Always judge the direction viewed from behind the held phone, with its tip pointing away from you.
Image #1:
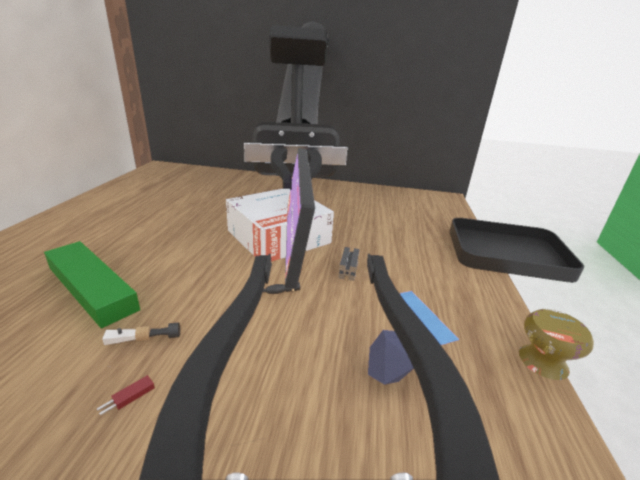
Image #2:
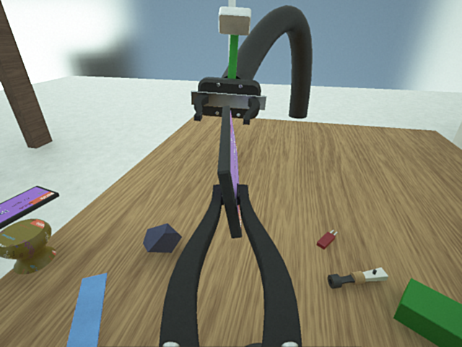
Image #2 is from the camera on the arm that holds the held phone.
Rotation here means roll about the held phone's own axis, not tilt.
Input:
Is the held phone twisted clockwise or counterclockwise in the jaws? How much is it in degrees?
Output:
counterclockwise, 9°
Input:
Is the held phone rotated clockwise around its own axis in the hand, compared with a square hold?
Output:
no
